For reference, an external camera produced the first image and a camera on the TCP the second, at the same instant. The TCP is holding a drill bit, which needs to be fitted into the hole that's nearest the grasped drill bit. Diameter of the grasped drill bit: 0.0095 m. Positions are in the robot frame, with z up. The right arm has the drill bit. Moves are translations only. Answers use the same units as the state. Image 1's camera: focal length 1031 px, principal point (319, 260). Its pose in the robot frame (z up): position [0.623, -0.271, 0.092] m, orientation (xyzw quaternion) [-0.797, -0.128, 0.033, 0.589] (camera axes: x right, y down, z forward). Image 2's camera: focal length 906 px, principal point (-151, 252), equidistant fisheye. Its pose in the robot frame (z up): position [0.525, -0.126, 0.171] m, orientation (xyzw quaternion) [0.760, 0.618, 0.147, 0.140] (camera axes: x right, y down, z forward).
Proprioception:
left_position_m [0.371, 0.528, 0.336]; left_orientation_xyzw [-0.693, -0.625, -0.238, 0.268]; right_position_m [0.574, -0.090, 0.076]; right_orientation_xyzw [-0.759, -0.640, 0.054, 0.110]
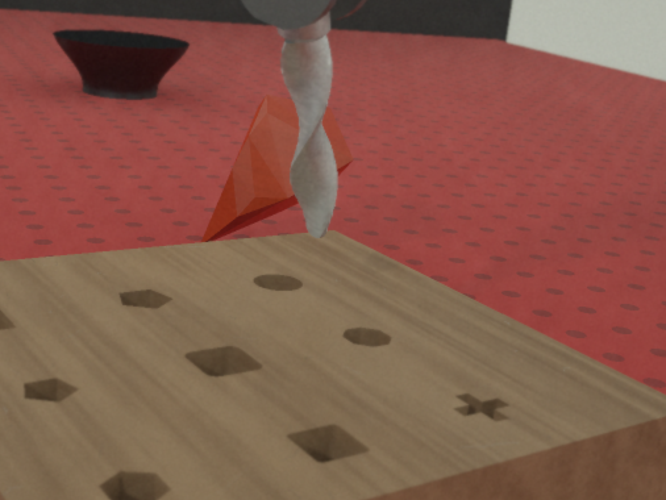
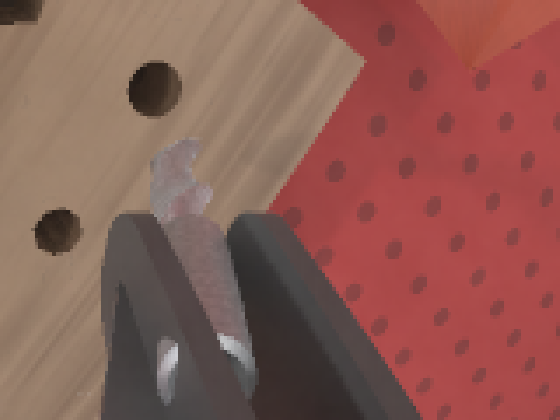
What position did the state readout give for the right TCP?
[0.574, -0.090, 0.076]
